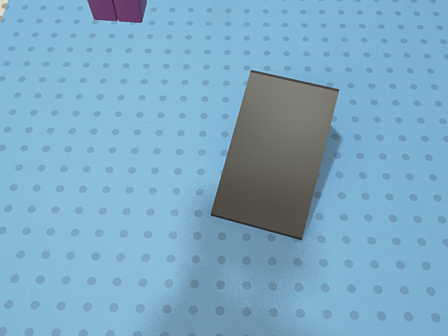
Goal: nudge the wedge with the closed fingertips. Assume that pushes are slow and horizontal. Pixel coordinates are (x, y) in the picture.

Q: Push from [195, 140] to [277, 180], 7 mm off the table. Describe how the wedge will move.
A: It slides, and turns counterclockwise by about 45° (seen from above).
